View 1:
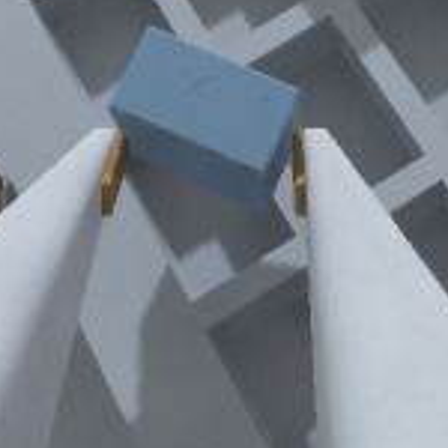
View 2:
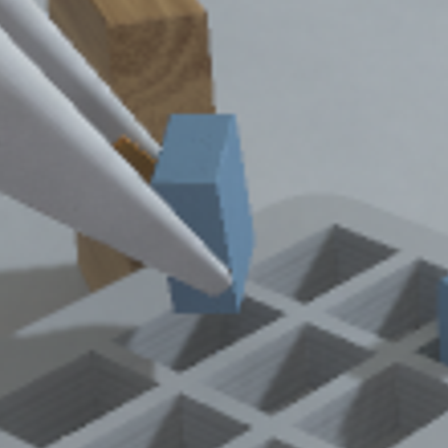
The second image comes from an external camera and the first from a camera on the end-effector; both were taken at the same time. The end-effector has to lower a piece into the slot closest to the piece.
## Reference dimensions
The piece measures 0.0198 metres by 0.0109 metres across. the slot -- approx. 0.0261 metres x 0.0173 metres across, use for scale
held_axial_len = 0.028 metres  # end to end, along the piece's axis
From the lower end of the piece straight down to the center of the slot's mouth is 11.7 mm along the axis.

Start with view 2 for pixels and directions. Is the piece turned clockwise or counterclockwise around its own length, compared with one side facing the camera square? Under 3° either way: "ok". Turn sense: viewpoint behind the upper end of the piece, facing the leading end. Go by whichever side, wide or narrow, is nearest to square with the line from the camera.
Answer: clockwise
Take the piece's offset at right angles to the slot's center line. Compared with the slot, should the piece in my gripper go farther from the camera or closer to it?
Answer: It should go farther from the camera.
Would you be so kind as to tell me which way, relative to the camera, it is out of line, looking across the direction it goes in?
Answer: Toward the camera
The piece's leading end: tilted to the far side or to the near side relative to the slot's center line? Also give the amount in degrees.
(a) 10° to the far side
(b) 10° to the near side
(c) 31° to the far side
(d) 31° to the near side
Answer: a
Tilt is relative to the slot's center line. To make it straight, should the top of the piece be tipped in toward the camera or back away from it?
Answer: It should be tipped 10 degrees back away from the camera.
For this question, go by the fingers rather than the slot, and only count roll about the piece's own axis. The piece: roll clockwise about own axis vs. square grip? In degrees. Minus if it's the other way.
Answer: 24
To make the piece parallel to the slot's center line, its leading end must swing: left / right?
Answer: left
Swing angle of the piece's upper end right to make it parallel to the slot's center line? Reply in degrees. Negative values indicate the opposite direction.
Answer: 4
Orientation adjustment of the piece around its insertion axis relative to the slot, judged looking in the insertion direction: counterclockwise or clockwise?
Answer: clockwise
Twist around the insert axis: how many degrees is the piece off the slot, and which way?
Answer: 36°, counterclockwise
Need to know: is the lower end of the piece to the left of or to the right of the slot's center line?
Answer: right
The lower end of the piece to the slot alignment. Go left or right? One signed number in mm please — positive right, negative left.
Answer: -3.3
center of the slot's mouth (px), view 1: (199, 191)
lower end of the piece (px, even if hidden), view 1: (214, 148)
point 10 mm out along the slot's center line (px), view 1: (184, 171)
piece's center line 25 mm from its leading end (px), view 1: (205, 103)
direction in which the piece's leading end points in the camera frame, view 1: [0.00, 0.39, 0.92]
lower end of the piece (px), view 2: (215, 278)
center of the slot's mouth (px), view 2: (200, 327)
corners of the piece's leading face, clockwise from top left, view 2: (195, 243), (252, 243), (236, 314), (177, 313)
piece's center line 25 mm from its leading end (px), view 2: (195, 160)
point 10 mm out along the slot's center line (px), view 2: (195, 277)
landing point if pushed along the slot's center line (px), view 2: (220, 336)
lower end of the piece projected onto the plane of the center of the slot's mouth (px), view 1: (230, 173)
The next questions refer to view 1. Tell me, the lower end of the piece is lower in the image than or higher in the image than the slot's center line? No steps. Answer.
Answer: higher
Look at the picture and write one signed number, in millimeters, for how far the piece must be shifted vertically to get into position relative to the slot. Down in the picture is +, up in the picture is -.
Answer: +2.5 mm
